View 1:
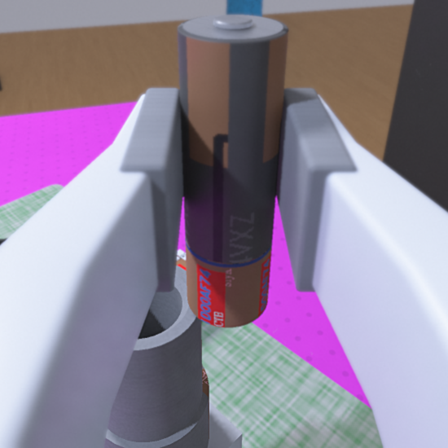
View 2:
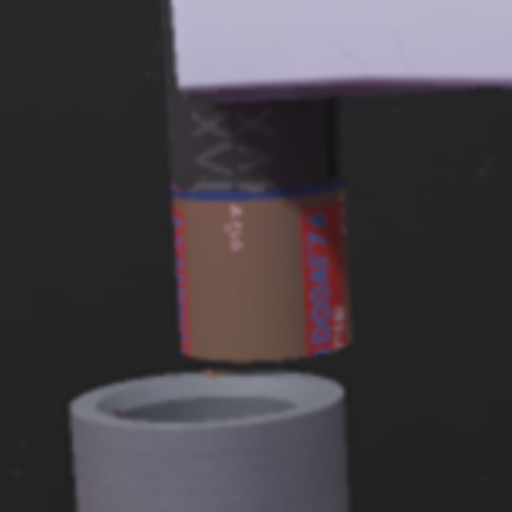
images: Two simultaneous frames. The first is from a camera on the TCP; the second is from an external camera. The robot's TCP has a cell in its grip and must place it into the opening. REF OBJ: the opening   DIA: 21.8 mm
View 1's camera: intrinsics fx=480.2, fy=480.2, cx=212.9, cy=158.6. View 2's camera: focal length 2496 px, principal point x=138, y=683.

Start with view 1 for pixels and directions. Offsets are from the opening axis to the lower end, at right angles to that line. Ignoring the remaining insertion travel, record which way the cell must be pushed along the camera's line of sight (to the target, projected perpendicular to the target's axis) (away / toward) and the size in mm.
Away, 2 mm

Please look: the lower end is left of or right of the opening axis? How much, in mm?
right, 23 mm
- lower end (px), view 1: x=227, y=296
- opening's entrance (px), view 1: x=140, y=299
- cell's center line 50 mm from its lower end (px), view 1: x=231, y=122
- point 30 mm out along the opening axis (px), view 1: x=131, y=205
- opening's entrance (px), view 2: x=206, y=398
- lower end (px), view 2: x=266, y=347
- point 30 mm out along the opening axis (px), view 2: x=191, y=135
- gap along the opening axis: 2 mm
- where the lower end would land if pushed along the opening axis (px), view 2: x=267, y=359
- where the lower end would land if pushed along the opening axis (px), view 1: x=227, y=301
